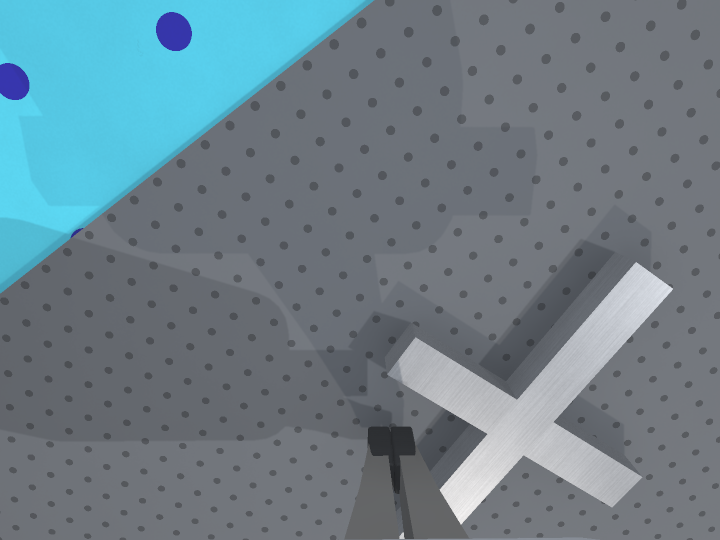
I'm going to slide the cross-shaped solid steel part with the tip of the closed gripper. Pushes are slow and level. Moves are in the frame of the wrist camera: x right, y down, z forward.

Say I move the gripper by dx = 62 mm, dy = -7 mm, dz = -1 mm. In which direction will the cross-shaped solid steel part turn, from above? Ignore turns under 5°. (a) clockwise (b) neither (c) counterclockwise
c

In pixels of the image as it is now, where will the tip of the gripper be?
(558, 423)

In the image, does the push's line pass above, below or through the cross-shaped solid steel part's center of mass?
Below it

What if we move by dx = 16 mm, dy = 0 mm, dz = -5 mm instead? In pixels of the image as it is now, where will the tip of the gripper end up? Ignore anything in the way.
(435, 444)

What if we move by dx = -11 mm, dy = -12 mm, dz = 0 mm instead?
(360, 406)
